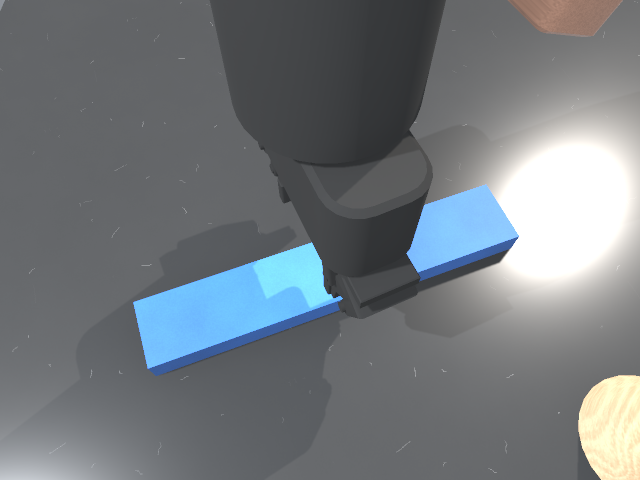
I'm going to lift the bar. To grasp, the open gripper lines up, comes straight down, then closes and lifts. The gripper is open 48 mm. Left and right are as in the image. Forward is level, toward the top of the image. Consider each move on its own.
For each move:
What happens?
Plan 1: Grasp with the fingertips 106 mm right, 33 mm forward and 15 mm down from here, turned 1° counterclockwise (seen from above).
The fingers miss it, and close on air.
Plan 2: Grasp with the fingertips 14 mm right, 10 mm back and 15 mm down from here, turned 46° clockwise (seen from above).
A finger hits the bar on the way in.
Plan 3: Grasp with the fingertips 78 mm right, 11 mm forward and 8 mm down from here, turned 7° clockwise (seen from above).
The fingers miss it, and close on air.
